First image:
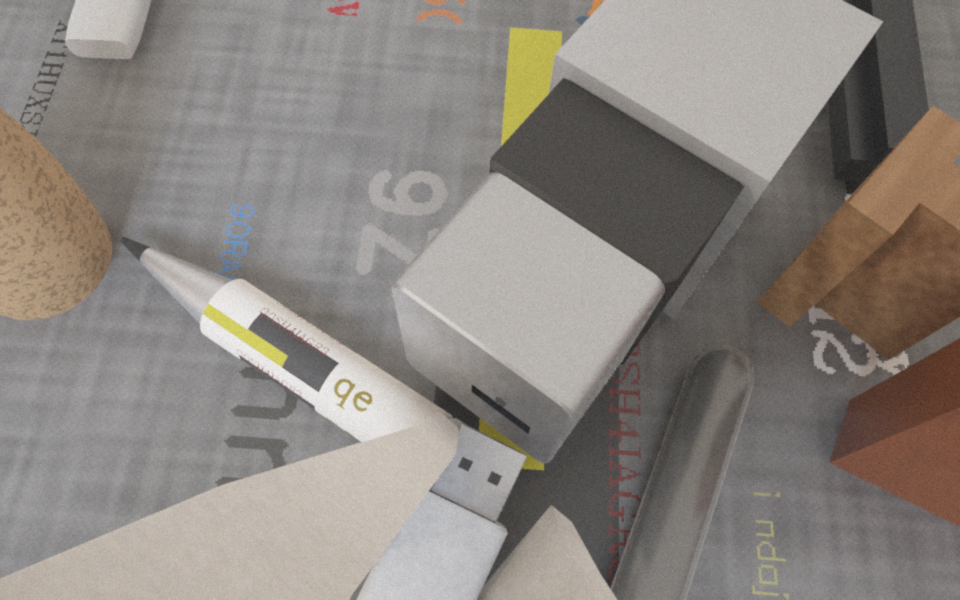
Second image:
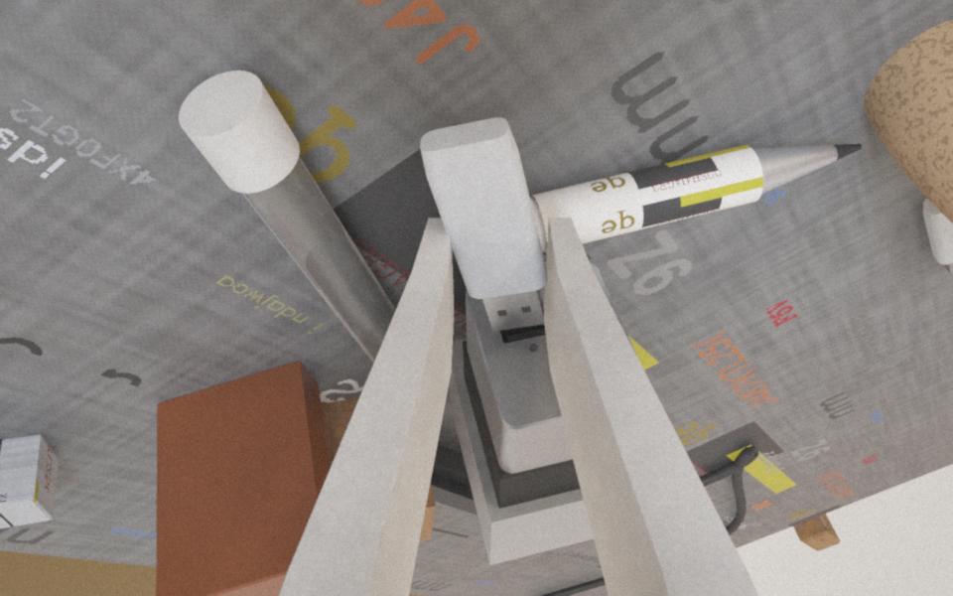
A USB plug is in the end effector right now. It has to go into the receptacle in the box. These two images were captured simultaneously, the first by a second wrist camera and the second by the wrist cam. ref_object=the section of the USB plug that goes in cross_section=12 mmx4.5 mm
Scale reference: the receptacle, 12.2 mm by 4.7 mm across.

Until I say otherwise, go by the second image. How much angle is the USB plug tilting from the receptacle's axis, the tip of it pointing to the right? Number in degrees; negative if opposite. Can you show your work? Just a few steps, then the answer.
Tip at x=519, y=320
30 mm back along its center line: x=488, y=219
If it were straight, that would be at x=525, y=234
The difference has a component of 38.3 px to the left
At about 5.22 px/mm, that's 38.3 / 5.22 = 7.3 mm
Its tail end leans asin(7.3 / 30) = 14° that way, so its tip points to the right
So: 14

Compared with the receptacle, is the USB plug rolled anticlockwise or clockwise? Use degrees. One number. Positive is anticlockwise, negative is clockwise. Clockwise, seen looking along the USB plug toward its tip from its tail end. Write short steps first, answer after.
Across its tip, its midline runs from x=492, y=324 to x=545, y=316
Matched to the receptacle, that would run from x=493, y=329 to x=544, y=312
So it's rolled about 14° clockwise
So: -14

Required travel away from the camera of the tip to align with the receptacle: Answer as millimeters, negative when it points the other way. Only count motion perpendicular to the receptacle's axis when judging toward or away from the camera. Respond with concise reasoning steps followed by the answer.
The second image: tip at x=519, y=320, receptacle at x=526, y=329
The first image: tip at x=493, y=438, receptacle at x=500, y=409
Let g be the gap along the axis, d the offset away from the second image's camera, and s the offset to the right in the second image
s ≈ -1.9 mm
In the second image it looks 1.8 mm out along the axis: 0.54 g + 0.84 d + 0.01 s = 1.8
In the first image it looks 4.5 mm out along the axis: 0.97 g + 0.23 d - 0.05 s = 4.5
Solving: g = 4.8 mm, d = -0.9 mm
So: 0.9

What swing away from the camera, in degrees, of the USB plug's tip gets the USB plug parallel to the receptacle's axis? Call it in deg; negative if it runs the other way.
8
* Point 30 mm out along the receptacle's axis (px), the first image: x=385, y=558
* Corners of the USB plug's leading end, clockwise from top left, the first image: x=459, y=421, x=462, y=422, x=527, y=455, x=522, y=453
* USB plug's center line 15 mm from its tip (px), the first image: x=453, y=522
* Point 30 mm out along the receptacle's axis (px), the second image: x=534, y=246
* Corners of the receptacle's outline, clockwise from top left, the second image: x=498, y=326, x=549, y=315, x=555, y=332, x=503, y=343
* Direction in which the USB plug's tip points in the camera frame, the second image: [0.24, 0.68, 0.70]
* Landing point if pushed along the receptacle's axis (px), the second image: x=518, y=332
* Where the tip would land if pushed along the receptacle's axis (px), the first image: x=510, y=416

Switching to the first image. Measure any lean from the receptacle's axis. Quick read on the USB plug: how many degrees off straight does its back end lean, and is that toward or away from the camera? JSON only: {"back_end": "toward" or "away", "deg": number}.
{"back_end": "away", "deg": 11}
